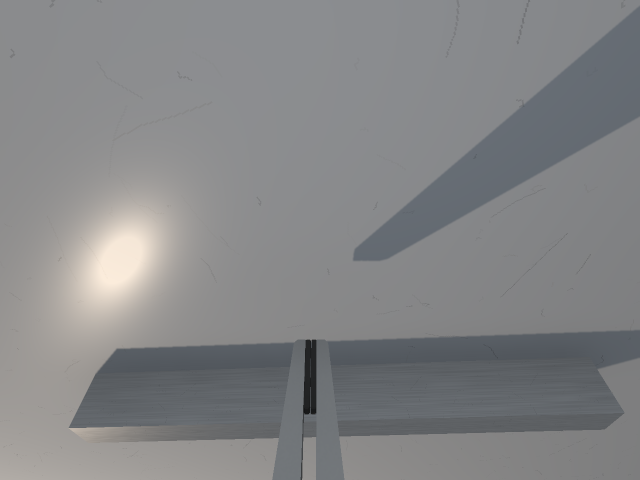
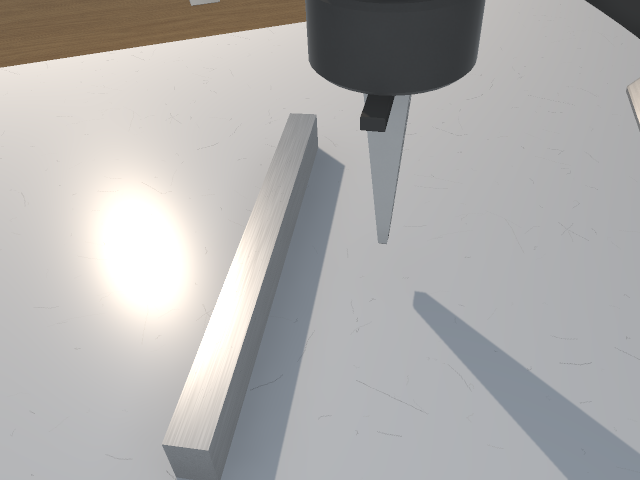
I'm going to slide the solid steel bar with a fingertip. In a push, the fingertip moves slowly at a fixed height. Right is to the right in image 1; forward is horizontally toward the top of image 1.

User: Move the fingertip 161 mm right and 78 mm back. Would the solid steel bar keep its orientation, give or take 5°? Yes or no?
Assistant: No
